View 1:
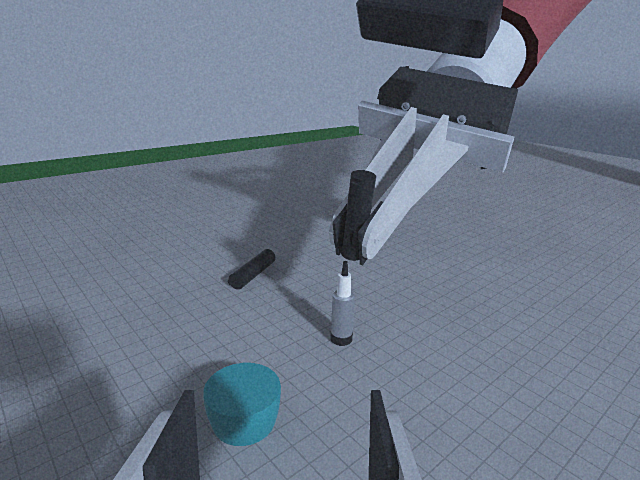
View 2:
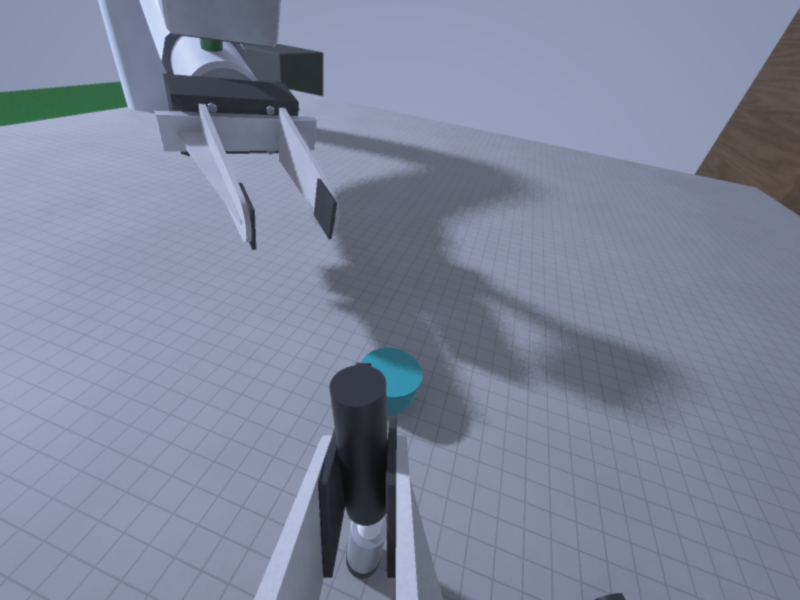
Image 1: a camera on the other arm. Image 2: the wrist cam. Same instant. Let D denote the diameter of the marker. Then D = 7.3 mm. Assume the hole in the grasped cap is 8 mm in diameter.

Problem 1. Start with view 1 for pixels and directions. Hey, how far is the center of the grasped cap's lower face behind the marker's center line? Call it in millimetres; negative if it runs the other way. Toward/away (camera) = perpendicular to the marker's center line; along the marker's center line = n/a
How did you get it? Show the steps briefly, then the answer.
View 1: lower end at [352, 254], marker at [345, 261]
View 2: lower end at [367, 503], marker at [375, 498]
Let g be the gap along the axis, d the offset away from view 1's camera, and s the offset to the right in view 1
s ≈ 3.3 mm
In view 1 it looks 3.8 mm out along the axis: 0.9 g + 0.44 d = 3.8
In view 2 it looks -1.5 mm out along the axis: 0.4 g - 0.74 d - 0.54 s = -1.5
Solving: g = 3.5 mm, d = 1.5 mm
Answer: 1.5

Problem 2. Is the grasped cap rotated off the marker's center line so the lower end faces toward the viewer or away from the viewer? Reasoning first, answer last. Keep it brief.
If it were straight, the grasped cap would be seen about 65° from end-on
It's seen about 56° from end-on
Its rear end leans 65 - 56 = 9° toward the viewer, so its lower end points away from the viewer
Answer: Away

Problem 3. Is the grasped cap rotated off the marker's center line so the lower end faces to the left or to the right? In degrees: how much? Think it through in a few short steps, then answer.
Lower end at [352, 254]
30 mm back along its center line: [359, 201]
If it were straight, that would be at [355, 197]
The difference has a component of 4.3 px to the right
At about 2.13 px/mm, that's 4.3 / 2.13 = 2.0 mm
Its rear end leans asin(2.0 / 30) = 4° that way, so its lower end points to the left
Answer: 4° left
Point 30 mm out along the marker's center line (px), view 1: [348, 205]
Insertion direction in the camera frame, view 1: [-0.02, 0.92, 0.39]
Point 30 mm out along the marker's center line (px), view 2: [387, 439]
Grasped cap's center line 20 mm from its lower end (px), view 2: [363, 456]
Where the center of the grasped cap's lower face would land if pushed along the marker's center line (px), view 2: [366, 509]
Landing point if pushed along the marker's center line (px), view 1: [352, 260]
